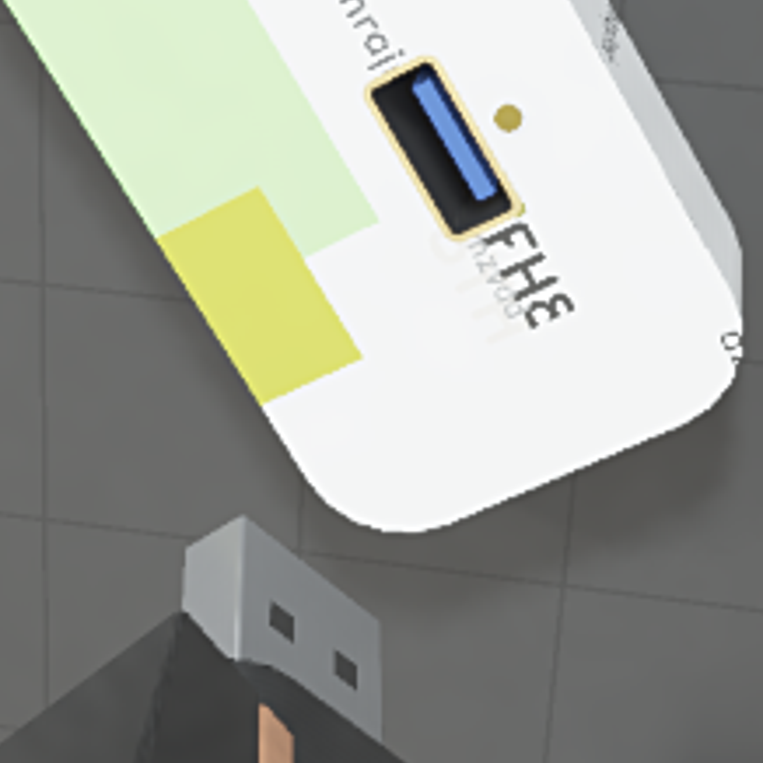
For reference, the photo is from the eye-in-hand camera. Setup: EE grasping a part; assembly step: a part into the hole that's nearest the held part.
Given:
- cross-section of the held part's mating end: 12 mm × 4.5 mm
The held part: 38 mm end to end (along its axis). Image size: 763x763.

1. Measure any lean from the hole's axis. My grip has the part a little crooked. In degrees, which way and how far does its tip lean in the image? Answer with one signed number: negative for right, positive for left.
13.5°
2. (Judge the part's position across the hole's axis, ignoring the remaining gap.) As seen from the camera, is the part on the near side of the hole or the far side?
far
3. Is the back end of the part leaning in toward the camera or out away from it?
away
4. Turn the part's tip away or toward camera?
away
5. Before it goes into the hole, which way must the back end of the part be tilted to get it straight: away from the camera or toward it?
The back end must be tilted 14.4° toward the camera.
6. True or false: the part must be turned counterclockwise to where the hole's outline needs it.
False
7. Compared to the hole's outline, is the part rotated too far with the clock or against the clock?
against
